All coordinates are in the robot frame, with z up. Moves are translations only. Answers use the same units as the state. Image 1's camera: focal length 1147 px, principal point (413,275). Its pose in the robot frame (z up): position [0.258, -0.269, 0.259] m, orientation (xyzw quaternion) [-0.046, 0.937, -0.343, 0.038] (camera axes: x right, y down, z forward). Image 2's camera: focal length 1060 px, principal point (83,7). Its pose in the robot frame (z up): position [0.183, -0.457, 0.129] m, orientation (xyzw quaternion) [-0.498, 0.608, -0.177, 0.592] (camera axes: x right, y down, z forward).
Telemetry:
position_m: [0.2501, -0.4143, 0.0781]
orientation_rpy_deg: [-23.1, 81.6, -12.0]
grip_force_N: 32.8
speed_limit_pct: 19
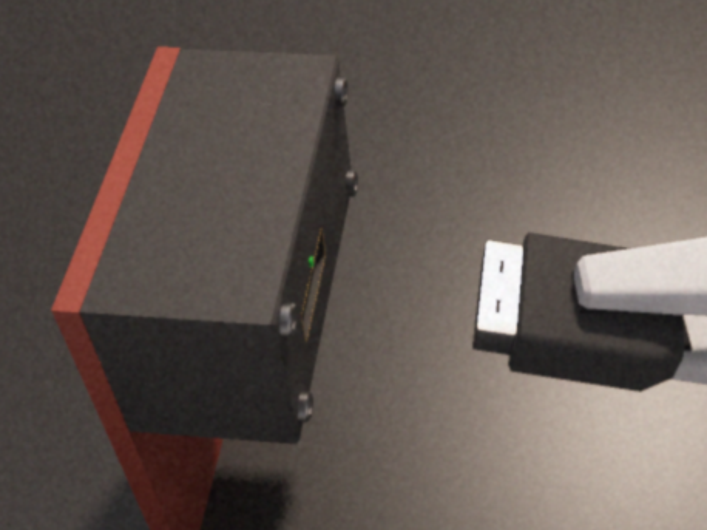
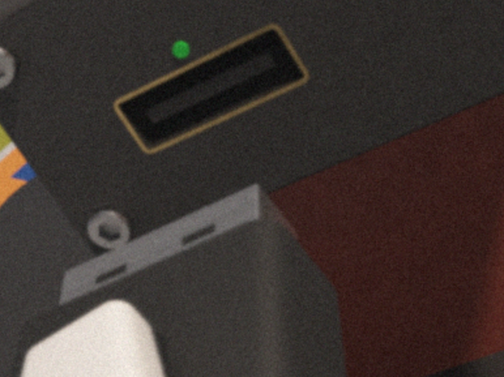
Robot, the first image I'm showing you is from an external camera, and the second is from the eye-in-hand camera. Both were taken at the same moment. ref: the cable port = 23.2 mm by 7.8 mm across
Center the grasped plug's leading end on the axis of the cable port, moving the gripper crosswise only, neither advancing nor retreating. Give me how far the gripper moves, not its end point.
[0.0000, 0.0000, 0.0000]
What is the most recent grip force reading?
32.8 N
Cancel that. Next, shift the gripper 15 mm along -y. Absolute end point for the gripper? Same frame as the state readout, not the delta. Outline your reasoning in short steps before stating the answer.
Now at [0.2501, -0.4143, 0.0781]
Move by [0.0000, -0.0150, 0.0000]
x: 0.2501 + 0.0000 = 0.2501
y: -0.4143 - 0.0150 = -0.4293
z: 0.0781 + 0.0000 = 0.0781
=> [0.2501, -0.4293, 0.0781]
